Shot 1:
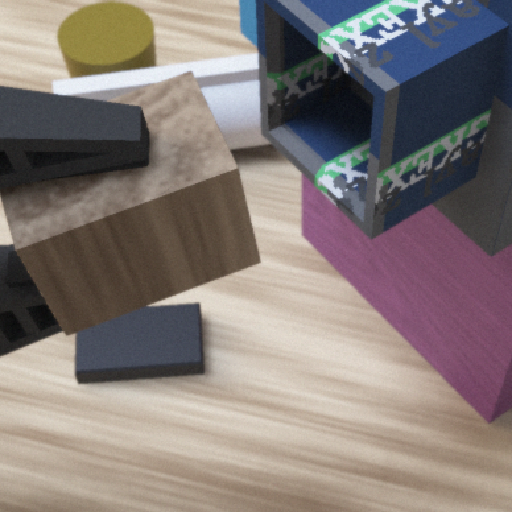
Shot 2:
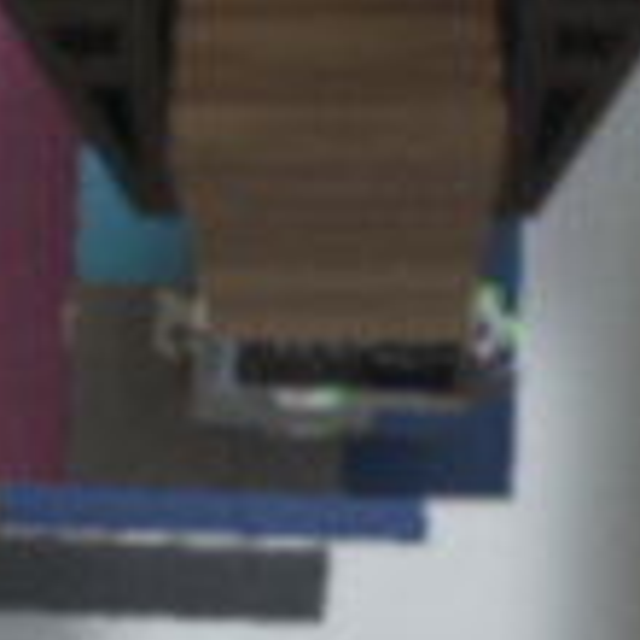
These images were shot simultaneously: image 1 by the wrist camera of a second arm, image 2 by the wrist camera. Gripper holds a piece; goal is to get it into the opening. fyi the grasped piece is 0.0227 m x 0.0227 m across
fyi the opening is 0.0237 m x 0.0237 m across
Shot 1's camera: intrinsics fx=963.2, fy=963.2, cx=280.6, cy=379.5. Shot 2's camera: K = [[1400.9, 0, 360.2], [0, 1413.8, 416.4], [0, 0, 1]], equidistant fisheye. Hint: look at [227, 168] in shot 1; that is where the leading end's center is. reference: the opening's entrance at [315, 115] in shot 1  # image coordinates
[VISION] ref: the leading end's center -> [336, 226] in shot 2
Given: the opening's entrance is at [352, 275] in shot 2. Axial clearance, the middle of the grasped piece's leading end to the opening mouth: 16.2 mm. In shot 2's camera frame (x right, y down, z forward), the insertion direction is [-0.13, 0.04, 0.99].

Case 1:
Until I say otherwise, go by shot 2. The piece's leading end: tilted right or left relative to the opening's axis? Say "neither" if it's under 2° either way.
Right
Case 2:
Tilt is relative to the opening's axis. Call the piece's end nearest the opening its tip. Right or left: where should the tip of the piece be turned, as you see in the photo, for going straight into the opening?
left
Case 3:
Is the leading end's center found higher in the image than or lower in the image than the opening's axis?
Higher
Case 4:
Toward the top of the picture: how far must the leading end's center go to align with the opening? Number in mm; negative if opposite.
-2
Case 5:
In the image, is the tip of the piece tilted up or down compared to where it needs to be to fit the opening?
down
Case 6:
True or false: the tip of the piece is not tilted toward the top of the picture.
True
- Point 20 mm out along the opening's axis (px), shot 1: [213, 170]
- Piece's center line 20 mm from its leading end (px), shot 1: [110, 212]
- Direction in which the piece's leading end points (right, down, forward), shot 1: [0.93, -0.36, 0.07]
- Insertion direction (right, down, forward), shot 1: [0.80, -0.51, 0.31]
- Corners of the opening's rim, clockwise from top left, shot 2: [245, 156], [467, 171], [460, 395], [233, 384]
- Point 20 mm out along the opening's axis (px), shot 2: [380, 244]
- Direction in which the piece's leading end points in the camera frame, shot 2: [-0.02, 0.32, 0.95]
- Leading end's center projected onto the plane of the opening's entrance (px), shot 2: [318, 253]
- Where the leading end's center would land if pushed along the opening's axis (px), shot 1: [307, 125]
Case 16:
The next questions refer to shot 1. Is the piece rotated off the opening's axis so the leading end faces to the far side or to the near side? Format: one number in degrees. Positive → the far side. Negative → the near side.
-15.9
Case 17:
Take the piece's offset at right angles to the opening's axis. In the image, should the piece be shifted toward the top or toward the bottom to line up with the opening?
Toward the top
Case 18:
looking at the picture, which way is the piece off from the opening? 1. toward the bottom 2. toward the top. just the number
1
